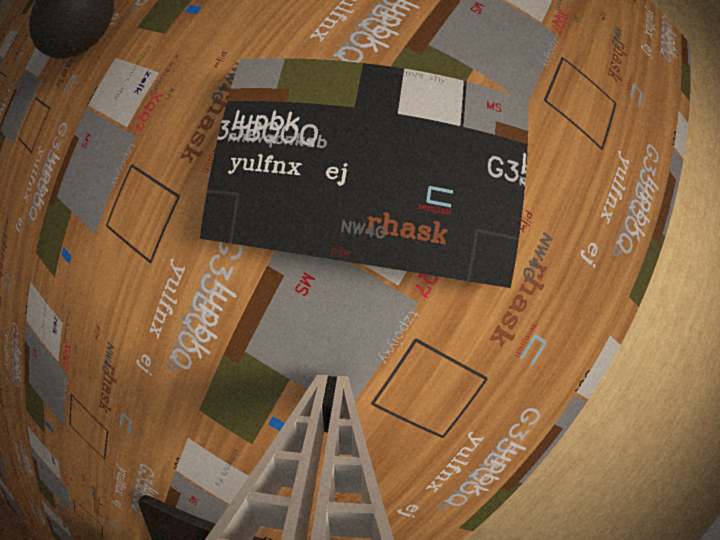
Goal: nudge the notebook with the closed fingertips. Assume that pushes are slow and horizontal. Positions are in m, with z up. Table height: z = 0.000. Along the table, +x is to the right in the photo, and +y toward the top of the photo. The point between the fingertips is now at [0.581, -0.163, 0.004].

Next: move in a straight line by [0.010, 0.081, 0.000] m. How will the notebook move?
It slides along with almost no turn.

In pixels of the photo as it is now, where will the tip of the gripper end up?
[357, 193]

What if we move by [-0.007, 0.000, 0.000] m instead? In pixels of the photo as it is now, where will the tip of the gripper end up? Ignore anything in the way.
[316, 389]

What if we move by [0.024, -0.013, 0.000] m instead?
[388, 417]

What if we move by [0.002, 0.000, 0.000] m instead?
[337, 390]

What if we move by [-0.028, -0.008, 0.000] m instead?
[272, 401]
